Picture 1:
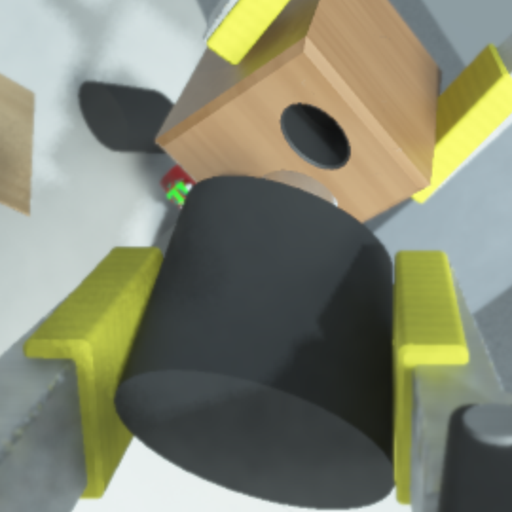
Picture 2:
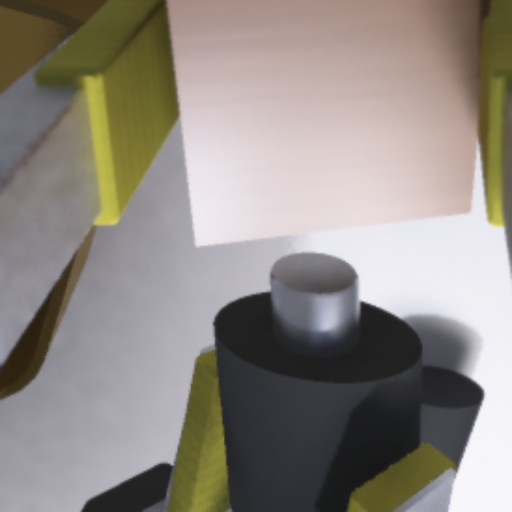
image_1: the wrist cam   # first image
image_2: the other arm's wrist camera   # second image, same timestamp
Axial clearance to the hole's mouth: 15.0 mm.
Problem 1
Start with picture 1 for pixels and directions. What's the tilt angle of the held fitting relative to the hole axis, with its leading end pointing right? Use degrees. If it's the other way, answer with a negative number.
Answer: -4
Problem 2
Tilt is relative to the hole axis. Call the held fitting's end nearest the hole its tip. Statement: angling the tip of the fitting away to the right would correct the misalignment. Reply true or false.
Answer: true
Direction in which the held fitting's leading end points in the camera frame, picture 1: [0.03, -0.56, 0.83]
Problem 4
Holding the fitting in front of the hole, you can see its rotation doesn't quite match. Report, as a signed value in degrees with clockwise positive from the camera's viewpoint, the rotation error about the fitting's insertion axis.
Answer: -24 degrees
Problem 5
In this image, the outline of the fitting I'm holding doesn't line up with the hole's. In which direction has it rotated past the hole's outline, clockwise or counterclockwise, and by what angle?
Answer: Counterclockwise, 24°.
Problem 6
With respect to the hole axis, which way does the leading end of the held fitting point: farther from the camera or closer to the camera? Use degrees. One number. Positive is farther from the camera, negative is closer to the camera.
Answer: 6
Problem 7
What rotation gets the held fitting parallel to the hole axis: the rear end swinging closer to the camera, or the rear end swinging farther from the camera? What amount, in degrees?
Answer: Farther, 6°
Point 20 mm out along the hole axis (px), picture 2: [314, 299]
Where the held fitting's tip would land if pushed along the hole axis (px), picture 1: [315, 137]
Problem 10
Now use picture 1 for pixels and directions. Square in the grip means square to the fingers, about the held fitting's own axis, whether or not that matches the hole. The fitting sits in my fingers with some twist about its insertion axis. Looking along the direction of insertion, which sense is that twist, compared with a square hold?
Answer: Clockwise
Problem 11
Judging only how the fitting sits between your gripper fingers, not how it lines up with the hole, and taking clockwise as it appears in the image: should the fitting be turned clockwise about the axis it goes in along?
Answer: No
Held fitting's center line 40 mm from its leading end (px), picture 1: [264, 410]
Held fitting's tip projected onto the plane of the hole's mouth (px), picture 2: [311, 184]
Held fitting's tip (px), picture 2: [314, 272]
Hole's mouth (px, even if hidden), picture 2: [311, 184]
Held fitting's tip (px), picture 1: [298, 196]
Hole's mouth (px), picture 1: [315, 137]
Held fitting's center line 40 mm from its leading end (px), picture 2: [322, 489]
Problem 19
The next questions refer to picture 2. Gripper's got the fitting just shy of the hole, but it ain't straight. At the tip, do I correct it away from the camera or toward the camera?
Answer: Toward
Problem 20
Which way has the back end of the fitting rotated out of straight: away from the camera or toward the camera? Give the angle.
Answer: Toward the camera, 7°
